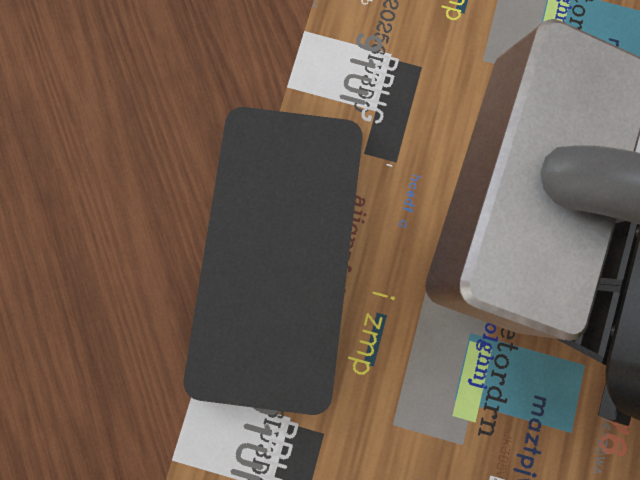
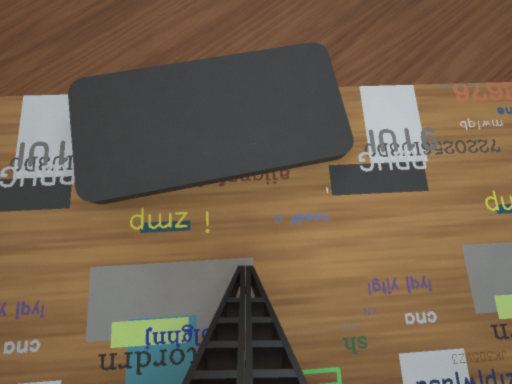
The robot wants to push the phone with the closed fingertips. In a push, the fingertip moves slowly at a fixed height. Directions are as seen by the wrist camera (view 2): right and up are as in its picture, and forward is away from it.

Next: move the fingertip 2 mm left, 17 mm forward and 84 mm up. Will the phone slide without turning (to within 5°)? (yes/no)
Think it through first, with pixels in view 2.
The push goes from [245, 272] to [243, 102].
In view 2, it goes mostly up.
The center of mass is at [212, 119].
The push's line passes right of the center of mass.
Pushing up, right of the center of mass, turns it counterclockwise.
Answer: no
